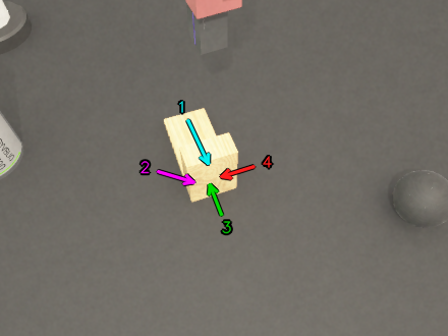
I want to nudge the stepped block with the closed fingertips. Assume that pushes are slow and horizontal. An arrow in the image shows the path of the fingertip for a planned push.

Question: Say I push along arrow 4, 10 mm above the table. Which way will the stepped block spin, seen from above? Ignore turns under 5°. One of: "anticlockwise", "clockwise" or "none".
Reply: clockwise
